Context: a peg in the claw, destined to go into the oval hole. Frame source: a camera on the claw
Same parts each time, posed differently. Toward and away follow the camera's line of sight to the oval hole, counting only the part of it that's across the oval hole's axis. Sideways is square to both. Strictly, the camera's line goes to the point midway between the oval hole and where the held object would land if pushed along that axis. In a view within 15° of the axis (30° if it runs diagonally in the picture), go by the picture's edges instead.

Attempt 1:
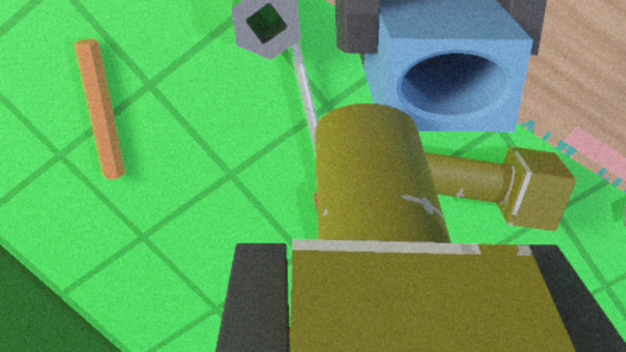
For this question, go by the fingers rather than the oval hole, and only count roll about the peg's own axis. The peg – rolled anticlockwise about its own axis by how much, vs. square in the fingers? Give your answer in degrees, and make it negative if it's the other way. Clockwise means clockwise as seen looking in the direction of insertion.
0
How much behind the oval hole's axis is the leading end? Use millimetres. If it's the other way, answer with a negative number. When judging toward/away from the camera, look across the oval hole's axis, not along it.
1
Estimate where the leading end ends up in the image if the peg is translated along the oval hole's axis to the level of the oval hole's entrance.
(365, 129)
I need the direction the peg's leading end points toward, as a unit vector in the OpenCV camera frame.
[0.02, -0.54, 0.84]

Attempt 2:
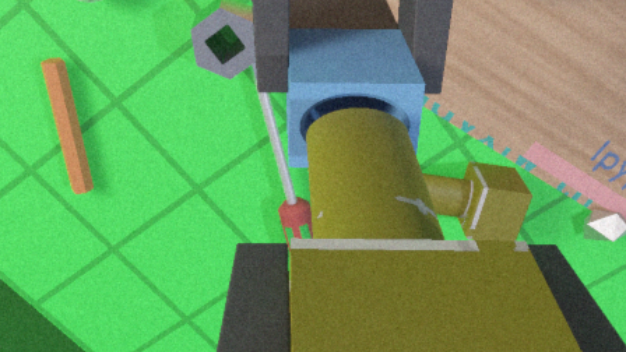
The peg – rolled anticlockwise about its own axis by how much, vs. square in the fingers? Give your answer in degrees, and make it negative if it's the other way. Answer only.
0
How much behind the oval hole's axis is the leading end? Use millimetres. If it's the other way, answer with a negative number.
0
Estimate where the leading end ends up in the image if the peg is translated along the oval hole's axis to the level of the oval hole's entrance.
(355, 126)
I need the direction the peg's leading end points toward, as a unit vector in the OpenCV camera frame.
[0.00, -0.52, 0.85]
